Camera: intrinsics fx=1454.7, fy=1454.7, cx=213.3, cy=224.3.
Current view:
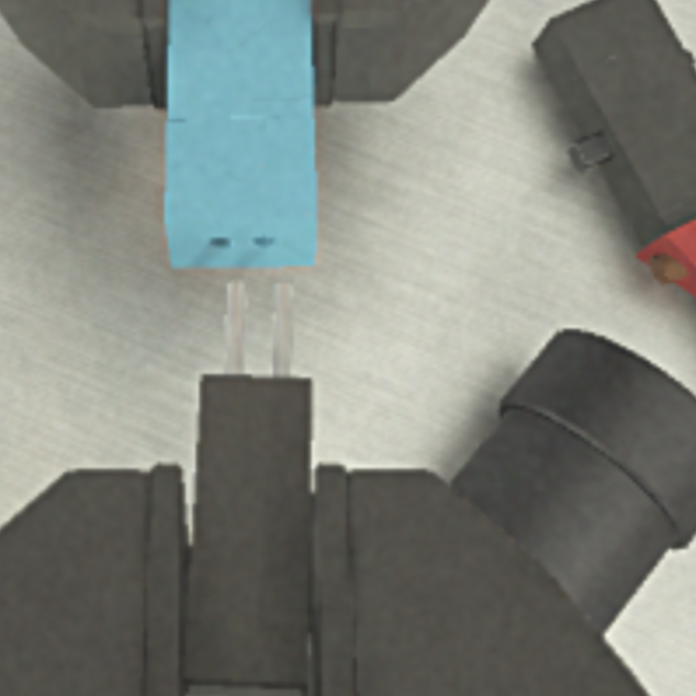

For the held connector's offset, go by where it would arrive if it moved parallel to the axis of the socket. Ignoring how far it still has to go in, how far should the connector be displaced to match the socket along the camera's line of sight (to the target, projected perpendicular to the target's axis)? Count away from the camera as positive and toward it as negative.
+3 mm

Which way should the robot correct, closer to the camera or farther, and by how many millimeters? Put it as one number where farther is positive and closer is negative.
+3 mm

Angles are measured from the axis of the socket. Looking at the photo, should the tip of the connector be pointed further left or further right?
It should be pointed further left.

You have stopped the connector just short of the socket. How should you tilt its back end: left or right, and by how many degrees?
Right, 3°

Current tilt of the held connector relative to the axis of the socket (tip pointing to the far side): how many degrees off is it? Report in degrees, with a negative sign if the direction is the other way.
0

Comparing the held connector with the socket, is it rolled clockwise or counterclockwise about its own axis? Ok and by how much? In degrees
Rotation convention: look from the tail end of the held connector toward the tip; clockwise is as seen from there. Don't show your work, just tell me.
clockwise, 1°

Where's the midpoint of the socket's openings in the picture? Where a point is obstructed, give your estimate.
x=242, y=243

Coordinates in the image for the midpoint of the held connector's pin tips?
x=260, y=286

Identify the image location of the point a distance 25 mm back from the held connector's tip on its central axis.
x=248, y=620

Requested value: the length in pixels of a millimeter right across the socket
12.7

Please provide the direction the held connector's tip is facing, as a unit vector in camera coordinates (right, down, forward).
[0.05, -0.88, 0.48]

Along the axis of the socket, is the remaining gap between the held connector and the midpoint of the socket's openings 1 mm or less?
no

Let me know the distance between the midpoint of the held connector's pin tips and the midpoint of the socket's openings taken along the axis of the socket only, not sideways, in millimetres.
5 mm

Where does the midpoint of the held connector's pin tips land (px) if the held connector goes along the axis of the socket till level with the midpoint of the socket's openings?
x=259, y=223

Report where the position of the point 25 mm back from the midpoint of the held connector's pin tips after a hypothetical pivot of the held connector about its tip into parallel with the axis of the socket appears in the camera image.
x=264, y=621
